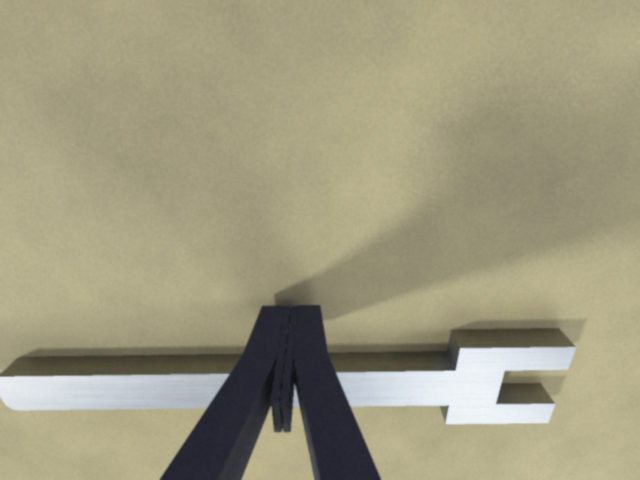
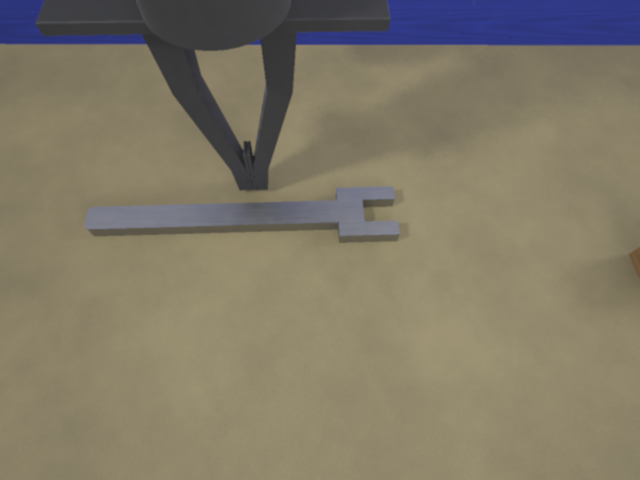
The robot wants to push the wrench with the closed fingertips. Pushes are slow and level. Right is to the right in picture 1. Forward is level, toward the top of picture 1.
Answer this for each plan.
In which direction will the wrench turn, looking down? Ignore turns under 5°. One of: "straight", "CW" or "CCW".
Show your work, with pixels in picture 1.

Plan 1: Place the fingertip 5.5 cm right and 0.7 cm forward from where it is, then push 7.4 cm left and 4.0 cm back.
Center of mass: (305, 379)
Path: (475, 302) to (239, 398)
Looking along the push, its line passes 0.3 cm right of the center of mass.
That leaves almost no lever to turn it.
Answer: straight
